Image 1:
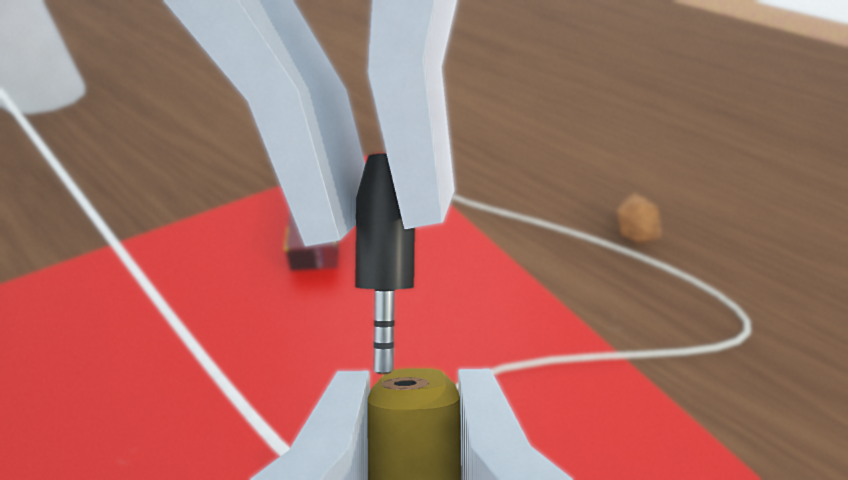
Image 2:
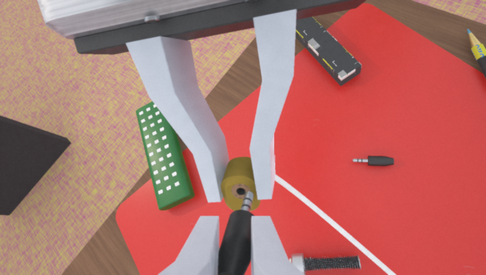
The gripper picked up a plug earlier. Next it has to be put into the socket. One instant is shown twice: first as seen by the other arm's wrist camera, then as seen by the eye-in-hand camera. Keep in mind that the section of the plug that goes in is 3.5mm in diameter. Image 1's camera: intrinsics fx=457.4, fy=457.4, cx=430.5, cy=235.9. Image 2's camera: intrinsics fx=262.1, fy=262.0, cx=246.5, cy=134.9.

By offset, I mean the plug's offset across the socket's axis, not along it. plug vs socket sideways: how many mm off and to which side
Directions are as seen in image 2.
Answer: 3.4 mm, right
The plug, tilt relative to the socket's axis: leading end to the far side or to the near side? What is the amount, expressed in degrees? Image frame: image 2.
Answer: Far side, 1°
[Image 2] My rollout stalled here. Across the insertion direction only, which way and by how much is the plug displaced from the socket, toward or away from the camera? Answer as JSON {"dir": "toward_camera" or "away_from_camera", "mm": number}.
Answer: {"dir": "toward_camera", "mm": 1.1}
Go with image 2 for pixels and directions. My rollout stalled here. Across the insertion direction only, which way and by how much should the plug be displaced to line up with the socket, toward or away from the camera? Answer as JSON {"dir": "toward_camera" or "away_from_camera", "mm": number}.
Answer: {"dir": "away_from_camera", "mm": 1.1}
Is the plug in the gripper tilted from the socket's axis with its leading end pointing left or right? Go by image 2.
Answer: Right
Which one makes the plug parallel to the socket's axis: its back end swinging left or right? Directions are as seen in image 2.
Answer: Right
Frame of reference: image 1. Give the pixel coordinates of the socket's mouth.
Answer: (405, 383)
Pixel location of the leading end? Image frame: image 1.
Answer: (383, 372)
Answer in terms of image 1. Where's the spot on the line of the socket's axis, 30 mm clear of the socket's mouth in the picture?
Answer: (402, 201)
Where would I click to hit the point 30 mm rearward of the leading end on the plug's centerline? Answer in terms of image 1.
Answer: (386, 190)
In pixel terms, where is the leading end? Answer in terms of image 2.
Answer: (249, 194)
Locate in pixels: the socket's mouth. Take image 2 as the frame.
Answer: (240, 191)
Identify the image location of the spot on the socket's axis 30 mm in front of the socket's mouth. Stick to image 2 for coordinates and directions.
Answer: (226, 258)
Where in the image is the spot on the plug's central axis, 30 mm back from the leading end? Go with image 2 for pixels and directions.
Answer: (233, 261)
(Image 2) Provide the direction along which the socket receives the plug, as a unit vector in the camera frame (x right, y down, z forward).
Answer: [0.13, -0.48, 0.87]
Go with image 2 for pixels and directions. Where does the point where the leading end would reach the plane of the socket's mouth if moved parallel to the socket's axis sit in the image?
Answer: (249, 191)
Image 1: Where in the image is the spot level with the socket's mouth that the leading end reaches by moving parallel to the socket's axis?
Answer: (383, 383)
